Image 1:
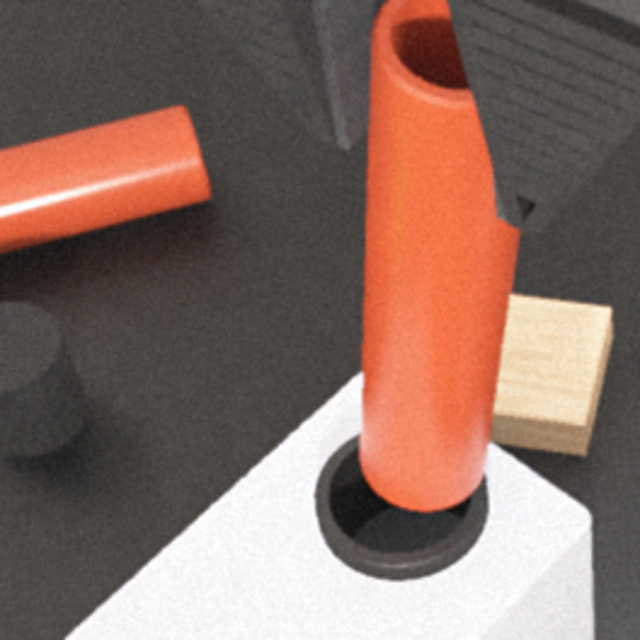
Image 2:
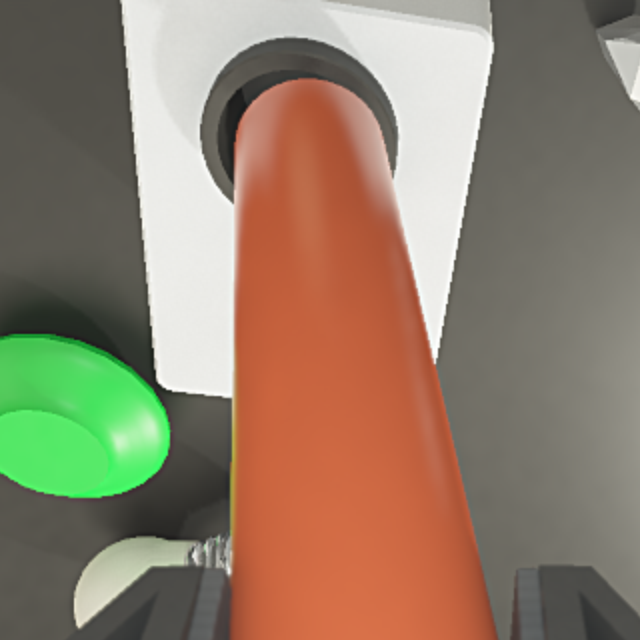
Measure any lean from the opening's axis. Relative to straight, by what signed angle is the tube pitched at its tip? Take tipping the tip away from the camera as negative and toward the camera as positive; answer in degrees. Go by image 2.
-3°

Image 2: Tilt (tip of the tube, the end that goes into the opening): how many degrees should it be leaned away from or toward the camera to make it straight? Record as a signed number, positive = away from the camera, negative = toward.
-3°

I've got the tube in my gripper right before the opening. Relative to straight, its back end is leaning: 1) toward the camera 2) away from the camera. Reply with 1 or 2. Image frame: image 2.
1

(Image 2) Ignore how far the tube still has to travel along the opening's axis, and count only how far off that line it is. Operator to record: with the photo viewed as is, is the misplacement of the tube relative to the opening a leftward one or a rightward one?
Rightward

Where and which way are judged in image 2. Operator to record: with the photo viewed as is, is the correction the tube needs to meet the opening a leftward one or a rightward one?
Leftward

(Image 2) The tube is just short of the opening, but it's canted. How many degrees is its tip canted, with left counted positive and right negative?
+8°

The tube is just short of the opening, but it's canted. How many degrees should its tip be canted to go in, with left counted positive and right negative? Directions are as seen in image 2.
-8°

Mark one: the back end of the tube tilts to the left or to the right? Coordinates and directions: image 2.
right

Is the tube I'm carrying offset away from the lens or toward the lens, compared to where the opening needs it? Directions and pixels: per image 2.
It's offset toward the lens.

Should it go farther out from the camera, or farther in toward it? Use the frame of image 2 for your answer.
Farther out from the camera, 5.4 mm.

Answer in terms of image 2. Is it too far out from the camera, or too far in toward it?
Too far in toward the camera, 5.4 mm.
